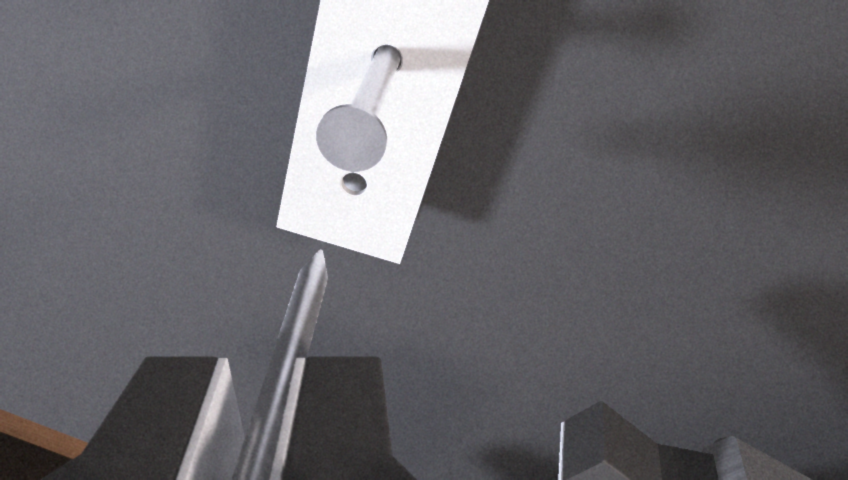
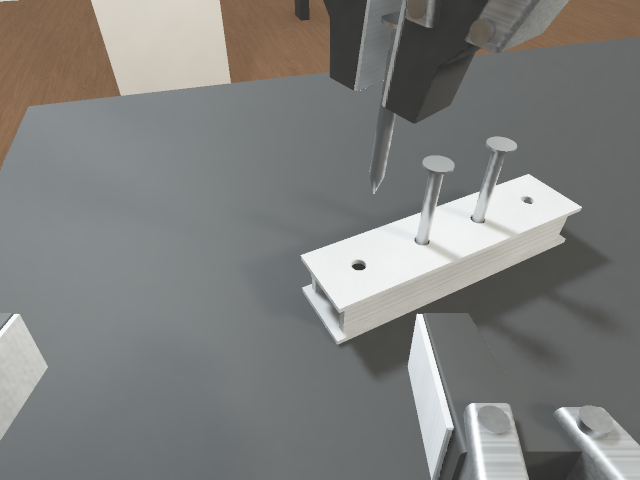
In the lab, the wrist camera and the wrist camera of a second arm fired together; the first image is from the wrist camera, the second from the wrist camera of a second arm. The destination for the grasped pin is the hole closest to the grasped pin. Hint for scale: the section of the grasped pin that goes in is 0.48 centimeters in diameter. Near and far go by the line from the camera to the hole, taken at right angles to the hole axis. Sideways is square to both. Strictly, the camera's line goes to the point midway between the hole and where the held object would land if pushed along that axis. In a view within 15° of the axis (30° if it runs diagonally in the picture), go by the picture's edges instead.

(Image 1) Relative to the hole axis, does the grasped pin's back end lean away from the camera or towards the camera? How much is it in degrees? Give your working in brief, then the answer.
If it were straight, the grasped pin would be seen about 38° from end-on
It's seen about 37° from end-on
Its back end leans 38 - 37 = 1° towards the camera, so its leading end points away from the camera
So: towards, 1 degree

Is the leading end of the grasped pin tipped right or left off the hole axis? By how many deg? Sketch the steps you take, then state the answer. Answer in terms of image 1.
Leading end at (320, 251)
30 mm back along its center line: (283, 376)
If it were straight, that would be at (270, 375)
The difference has a component of 12.6 px right
At about 7.31 px/mm, that's 12.6 / 7.31 = 1.7 mm
Its back end leans asin(1.7 / 30) = 3° that way, so its leading end points left
So: left, 3 degrees

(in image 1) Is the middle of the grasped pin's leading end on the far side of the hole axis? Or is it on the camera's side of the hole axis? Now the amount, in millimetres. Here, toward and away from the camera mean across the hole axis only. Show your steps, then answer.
Image 1: leading end at (320, 251), hole at (353, 184)
Image 2: leading end at (373, 193), hole at (358, 264)
Let g be the gap along the axis, d the offset away from image 1's camera, and s the offset to the right in image 1
s ≈ -1.2 mm
In image 1 it looks 12.9 mm out along the axis: 0.53 g + 0.85 d + 0.01 s = 12.9
In image 2 it looks 23.5 mm out along the axis: 0.71 g - 0.35 d - 0.61 s = 23.5
Solving: g = 30.3 mm, d = -3.7 mm
So: camera's side, 3.7 mm
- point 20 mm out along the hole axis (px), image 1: (333, 236)
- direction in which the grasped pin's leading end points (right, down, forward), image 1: [0.05, -0.56, 0.83]
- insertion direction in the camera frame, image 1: [0.11, -0.56, 0.82]
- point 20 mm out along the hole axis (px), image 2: (362, 222)
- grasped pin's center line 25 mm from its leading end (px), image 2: (385, 123)
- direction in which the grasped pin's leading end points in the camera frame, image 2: [-0.05, 0.72, 0.70]
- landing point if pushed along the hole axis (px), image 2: (366, 259)
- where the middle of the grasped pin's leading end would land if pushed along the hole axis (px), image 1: (354, 168)

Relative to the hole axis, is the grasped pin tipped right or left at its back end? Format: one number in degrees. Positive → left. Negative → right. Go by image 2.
-3

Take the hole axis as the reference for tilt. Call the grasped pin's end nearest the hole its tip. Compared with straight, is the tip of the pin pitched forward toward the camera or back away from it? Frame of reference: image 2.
The tip is pitched back away from the camera.

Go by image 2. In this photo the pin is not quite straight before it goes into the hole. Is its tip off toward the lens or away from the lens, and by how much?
Away from the lens, 2°

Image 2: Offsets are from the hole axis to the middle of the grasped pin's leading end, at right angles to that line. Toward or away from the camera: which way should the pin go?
Toward the camera

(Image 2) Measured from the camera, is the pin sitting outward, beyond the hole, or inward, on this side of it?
Outward
